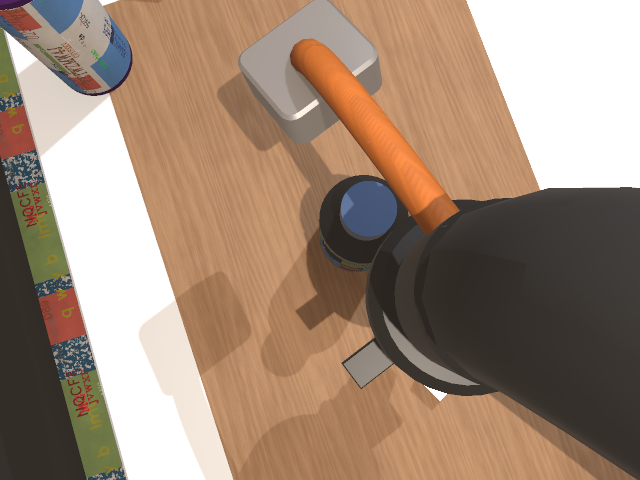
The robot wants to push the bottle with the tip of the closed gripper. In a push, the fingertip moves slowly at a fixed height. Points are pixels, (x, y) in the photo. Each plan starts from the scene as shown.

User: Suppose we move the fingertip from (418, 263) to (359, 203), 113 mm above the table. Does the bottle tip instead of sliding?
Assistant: Yes

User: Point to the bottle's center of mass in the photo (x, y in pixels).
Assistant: (360, 226)

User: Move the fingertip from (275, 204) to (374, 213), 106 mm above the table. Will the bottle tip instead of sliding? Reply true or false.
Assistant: true
